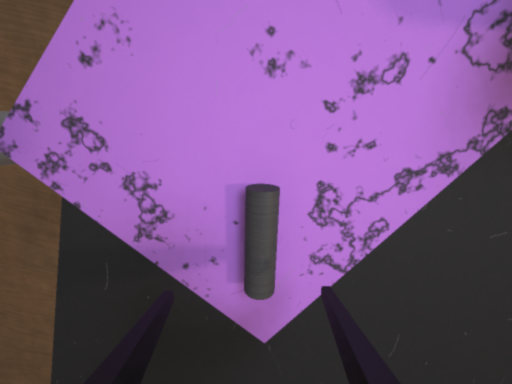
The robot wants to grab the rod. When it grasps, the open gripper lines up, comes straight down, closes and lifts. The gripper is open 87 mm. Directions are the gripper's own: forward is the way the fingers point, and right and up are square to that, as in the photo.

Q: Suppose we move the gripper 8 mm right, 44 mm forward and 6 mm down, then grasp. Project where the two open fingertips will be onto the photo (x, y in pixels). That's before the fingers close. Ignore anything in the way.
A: [205, 261] and [317, 258]

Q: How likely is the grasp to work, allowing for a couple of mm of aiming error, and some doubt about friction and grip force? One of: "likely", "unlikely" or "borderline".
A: likely

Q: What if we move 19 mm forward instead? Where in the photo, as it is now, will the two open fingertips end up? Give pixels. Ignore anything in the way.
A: [183, 274] and [313, 271]

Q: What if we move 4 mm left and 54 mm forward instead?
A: [191, 248] and [298, 245]
